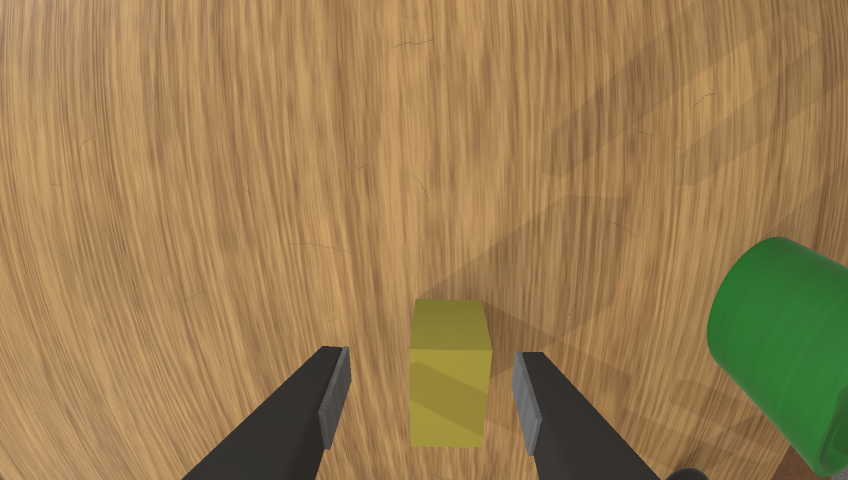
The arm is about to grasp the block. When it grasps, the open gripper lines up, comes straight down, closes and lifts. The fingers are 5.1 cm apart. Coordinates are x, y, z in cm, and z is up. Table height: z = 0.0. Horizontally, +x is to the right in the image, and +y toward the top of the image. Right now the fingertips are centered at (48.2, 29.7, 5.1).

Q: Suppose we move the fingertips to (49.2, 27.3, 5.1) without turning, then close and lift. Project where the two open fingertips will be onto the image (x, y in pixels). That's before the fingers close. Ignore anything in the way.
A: (384, 423) and (533, 424)

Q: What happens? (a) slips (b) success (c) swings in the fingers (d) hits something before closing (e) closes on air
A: e

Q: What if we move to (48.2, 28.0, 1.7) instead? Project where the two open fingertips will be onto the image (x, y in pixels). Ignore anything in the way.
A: (367, 350) and (494, 354)

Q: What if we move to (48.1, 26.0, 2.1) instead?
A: (368, 396) and (491, 400)

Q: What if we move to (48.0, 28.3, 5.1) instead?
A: (346, 397) and (501, 402)

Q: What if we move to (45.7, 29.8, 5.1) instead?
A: (276, 356) and (433, 366)

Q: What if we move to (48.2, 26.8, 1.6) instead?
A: (371, 375) and (493, 378)

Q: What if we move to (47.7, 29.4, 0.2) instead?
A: (360, 305) and (481, 308)

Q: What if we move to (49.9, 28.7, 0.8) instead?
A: (411, 327) and (533, 329)

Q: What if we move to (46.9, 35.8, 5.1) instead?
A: (289, 168) and (479, 170)
